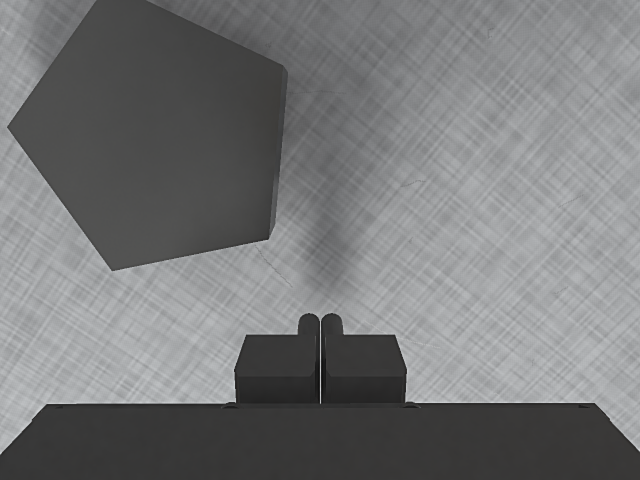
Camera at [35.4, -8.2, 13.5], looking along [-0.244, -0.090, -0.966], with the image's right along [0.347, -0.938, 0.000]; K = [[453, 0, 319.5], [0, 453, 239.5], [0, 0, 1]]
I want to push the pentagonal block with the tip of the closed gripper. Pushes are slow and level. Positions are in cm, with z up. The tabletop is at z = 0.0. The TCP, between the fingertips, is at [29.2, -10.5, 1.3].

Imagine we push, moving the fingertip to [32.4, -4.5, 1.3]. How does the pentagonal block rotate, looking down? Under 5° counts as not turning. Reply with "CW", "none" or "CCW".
CW
